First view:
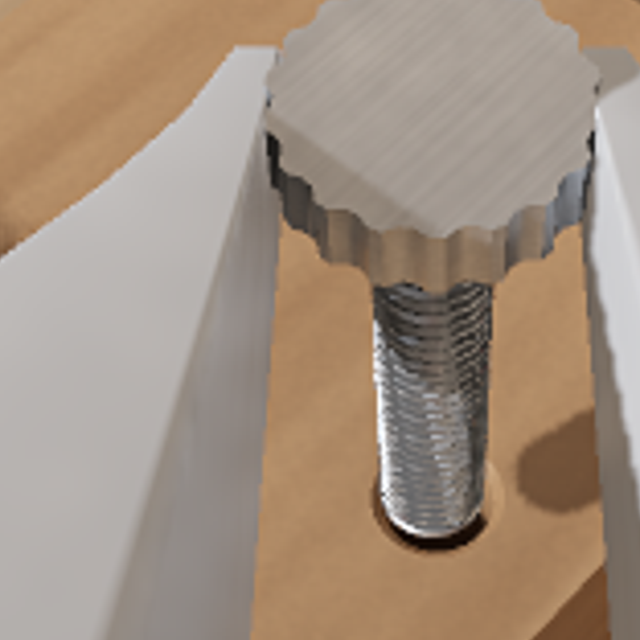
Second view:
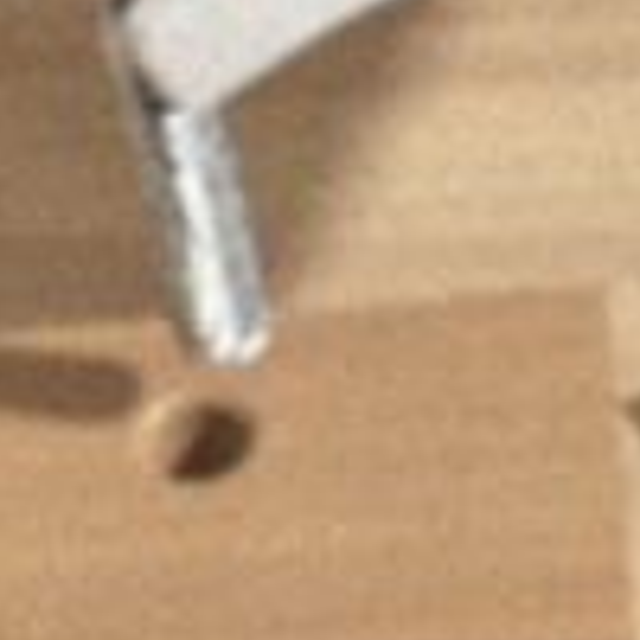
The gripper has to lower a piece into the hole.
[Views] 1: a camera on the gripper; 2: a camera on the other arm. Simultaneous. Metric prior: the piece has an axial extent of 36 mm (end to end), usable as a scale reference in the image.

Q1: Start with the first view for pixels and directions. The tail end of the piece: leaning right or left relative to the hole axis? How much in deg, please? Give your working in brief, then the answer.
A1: Tip at [432, 493]
30 mm back along its center line: [432, 179]
If it were straight, that would be at [432, 179]
The difference has a component of 0.0 px left
At about 22.66 px/mm, that's 0.0 / 22.66 = 0.0 mm
Its tail end leans asin(0.0 / 30) = 0° that way
Answer: 0°
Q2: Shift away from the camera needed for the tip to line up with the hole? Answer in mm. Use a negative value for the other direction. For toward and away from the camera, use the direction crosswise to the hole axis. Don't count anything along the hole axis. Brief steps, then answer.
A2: The first view: tip at [432, 493], hole at [437, 497]
The second view: tip at [221, 331], hole at [196, 436]
Let g be the gap along the axis, d the offset away from the first view's camera, and s the offset to the right in the first view
s ≈ -0.3 mm
In the first view it looks 0.2 mm out along the axis: 0.46 g + 0.89 d = 0.2
In the second view it looks 5.9 mm out along the axis: 0.69 g - 0.37 d + 0.62 s = 5.9
Solving: g = 7.0 mm, d = -3.4 mm
Answer: +3.4
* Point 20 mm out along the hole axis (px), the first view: [439, 322]
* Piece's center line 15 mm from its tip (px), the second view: [180, 146]
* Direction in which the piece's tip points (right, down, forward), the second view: [0.05, 0.51, 0.86]
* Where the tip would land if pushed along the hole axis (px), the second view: [239, 409]
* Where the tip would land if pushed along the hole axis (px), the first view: [432, 546]
